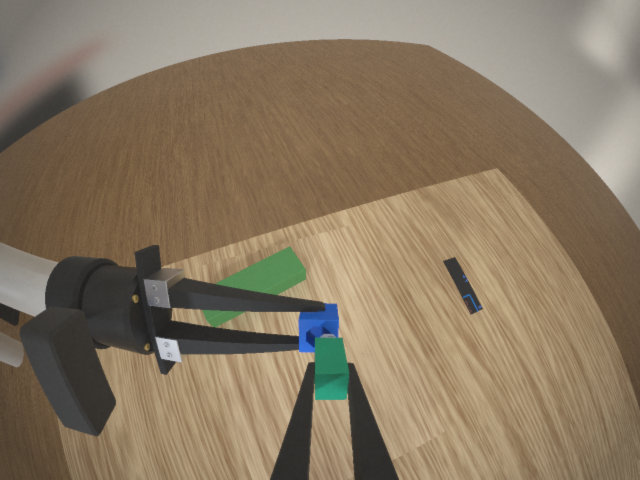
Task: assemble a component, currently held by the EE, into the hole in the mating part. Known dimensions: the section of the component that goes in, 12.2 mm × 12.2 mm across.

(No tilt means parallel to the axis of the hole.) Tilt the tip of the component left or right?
Right
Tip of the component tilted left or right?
Left
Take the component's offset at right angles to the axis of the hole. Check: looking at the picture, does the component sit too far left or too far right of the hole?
Too far right
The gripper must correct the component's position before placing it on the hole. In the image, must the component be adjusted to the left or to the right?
To the left
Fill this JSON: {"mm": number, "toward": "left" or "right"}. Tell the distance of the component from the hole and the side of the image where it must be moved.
{"mm": 5, "toward": "left"}
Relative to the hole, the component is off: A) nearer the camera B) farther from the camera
B
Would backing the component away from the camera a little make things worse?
Yes
